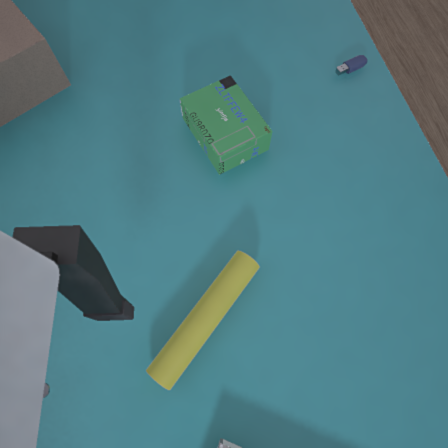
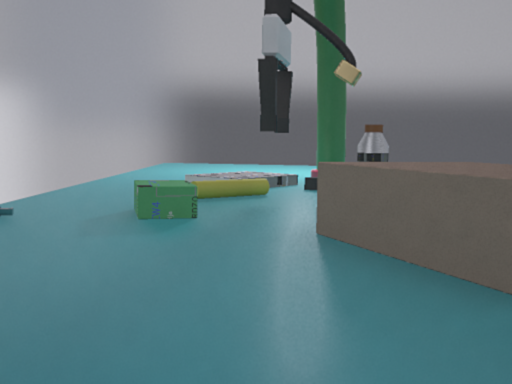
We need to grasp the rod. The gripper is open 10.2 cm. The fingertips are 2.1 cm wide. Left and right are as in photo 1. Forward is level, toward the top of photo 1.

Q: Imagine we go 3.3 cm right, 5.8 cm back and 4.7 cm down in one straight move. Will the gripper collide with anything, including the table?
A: No
